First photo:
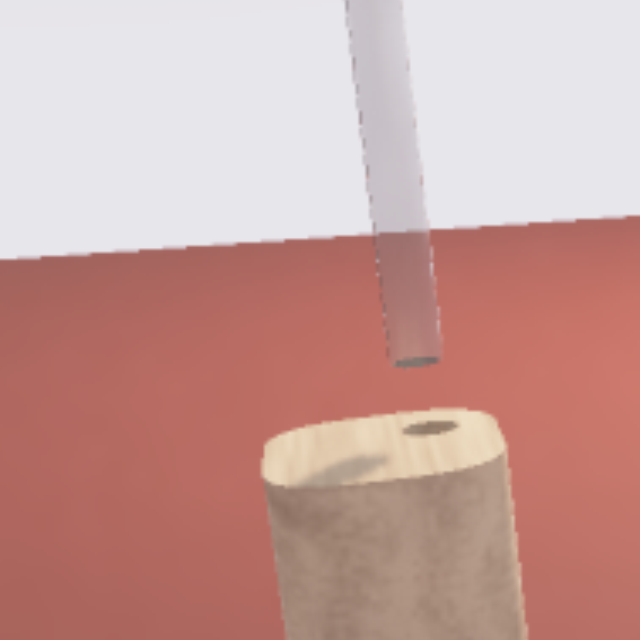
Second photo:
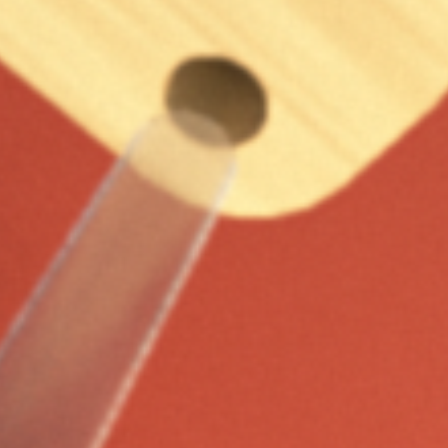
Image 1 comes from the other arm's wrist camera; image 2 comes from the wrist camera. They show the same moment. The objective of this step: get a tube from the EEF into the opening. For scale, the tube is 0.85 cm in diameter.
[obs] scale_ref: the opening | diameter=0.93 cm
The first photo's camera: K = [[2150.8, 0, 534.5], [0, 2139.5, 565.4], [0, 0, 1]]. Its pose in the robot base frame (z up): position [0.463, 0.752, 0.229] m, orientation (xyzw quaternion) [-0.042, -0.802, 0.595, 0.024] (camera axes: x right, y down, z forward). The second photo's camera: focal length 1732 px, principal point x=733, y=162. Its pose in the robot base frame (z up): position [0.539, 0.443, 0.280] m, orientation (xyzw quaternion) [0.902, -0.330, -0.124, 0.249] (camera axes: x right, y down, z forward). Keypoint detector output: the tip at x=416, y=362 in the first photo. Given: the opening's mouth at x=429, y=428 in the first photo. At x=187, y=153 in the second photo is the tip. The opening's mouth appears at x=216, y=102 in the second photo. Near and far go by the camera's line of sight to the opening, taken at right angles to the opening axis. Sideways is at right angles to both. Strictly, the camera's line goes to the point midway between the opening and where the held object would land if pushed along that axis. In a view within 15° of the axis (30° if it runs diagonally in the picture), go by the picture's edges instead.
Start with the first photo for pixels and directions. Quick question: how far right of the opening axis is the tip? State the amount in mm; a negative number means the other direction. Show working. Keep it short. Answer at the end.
Tip at x=416, y=362, opening at x=429, y=428
Gap along the axis ≈ 10.8 mm
Pushed straight in, it lands at x=424, y=429
Its miss has a component of 5.3 px left
Scale that way ≈ 6.35 px/mm
Offset = 5.3 / 6.35 = 0.8 mm
Answer: -0.8
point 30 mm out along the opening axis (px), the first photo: x=407, y=239
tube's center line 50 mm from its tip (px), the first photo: x=377, y=35
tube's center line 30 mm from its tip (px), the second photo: x=65, y=366
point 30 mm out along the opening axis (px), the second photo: x=110, y=287
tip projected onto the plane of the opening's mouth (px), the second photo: x=220, y=94
